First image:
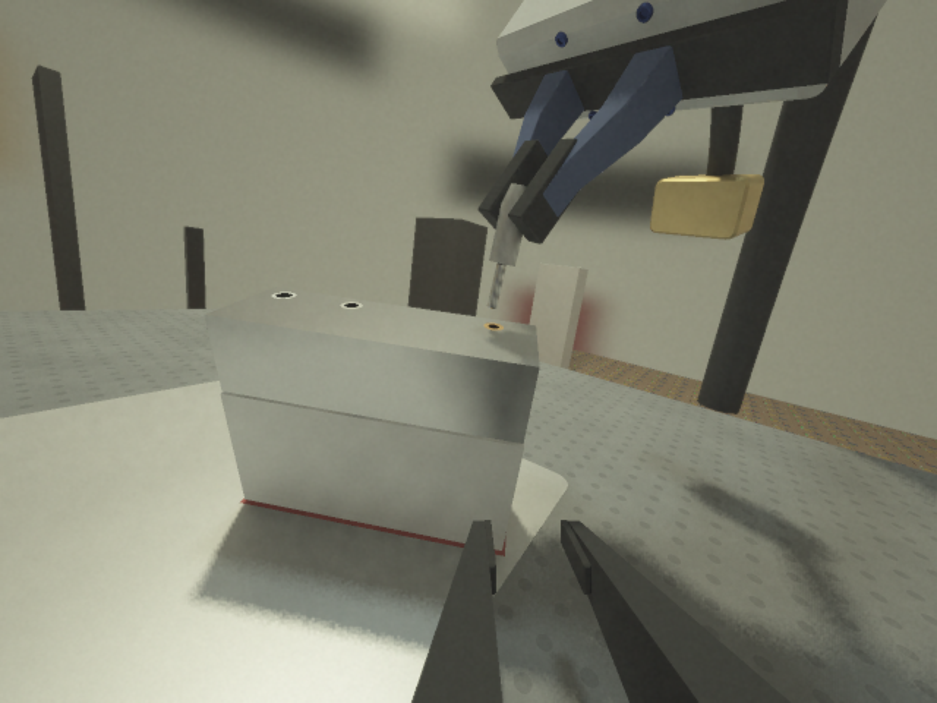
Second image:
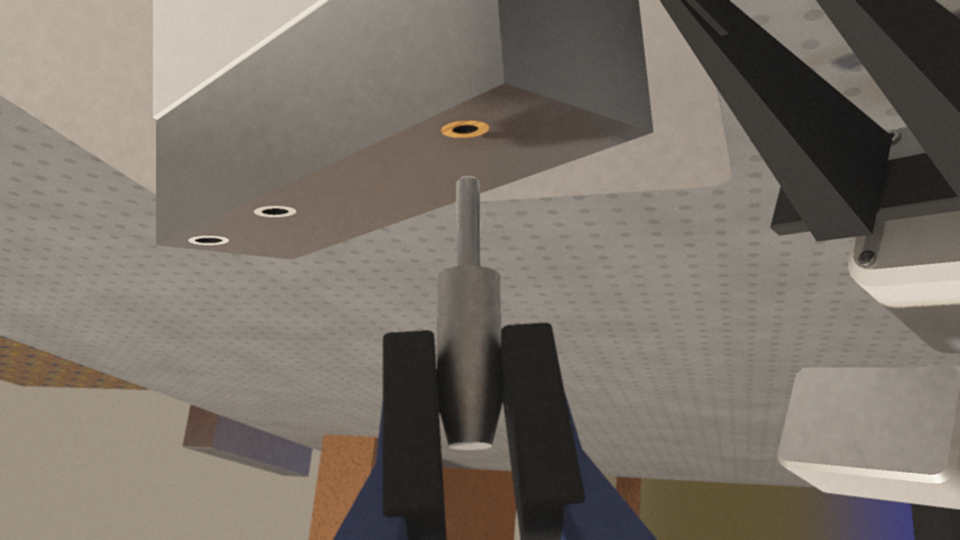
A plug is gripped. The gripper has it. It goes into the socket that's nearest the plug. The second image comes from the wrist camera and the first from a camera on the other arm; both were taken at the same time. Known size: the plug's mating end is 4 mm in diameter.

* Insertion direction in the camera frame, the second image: [-0.07, -0.98, 0.18]
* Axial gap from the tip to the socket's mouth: 8 mm
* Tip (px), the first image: (491, 308)
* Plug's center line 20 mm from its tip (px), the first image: (503, 258)
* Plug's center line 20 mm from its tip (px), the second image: (469, 288)
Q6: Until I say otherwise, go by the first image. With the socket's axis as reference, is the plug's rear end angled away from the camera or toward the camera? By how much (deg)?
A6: 9.1 deg away
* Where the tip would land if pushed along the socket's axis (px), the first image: (489, 327)
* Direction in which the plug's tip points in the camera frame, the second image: [-0.01, -0.94, 0.35]
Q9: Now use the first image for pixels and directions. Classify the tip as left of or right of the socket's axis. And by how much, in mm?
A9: 2 mm left
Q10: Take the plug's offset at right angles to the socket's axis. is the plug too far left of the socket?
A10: yes
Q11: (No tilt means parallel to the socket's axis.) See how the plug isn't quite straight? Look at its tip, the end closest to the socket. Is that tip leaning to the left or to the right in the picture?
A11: Left
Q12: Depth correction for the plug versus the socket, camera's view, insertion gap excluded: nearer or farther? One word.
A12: farther
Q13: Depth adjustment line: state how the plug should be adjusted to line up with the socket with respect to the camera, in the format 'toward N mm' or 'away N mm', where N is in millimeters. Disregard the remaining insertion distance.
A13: away 2 mm
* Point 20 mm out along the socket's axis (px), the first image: (500, 279)
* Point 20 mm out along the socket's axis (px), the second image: (473, 242)
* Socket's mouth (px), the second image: (465, 129)
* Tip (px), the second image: (468, 179)
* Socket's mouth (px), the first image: (493, 326)
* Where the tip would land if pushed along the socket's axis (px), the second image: (464, 134)
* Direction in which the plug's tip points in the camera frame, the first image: [-0.21, 0.94, 0.27]
